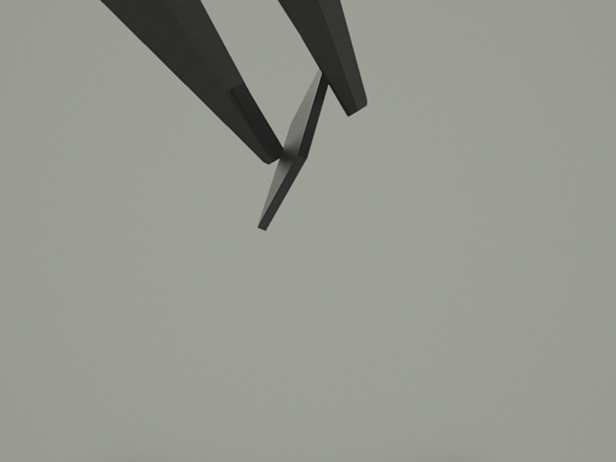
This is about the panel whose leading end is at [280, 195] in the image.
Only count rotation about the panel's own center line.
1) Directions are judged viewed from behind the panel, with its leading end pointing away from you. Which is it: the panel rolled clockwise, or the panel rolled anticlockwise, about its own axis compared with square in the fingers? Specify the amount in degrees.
24° clockwise
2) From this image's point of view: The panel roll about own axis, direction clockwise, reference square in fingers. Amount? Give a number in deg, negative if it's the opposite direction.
-24
